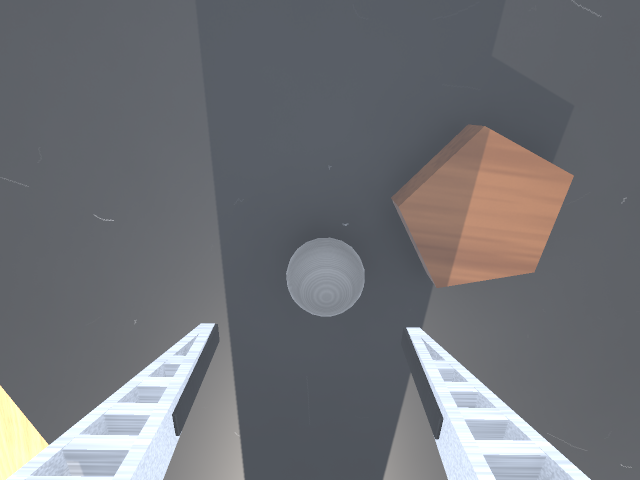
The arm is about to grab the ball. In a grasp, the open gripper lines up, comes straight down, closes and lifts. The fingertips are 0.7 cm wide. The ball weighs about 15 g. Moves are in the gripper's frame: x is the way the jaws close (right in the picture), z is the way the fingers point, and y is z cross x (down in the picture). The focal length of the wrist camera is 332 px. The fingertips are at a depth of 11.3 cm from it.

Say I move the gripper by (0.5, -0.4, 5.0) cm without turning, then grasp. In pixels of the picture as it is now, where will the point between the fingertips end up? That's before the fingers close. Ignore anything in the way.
(323, 262)

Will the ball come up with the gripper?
Yes

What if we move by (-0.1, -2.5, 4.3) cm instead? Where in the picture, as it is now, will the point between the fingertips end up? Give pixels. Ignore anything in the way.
(311, 222)

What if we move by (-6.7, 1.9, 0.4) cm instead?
(127, 366)
